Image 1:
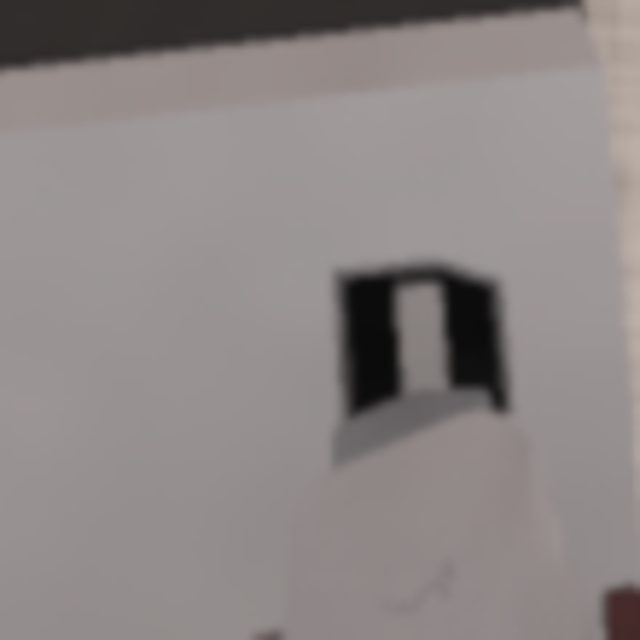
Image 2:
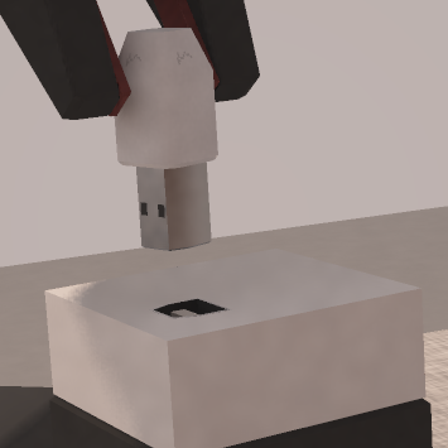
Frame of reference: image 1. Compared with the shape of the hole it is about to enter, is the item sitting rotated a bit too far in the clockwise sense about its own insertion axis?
No
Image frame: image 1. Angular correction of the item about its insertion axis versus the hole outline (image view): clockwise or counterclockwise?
clockwise
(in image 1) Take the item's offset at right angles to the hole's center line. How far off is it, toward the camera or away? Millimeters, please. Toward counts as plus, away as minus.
-3 mm
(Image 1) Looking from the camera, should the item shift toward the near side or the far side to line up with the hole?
Near side
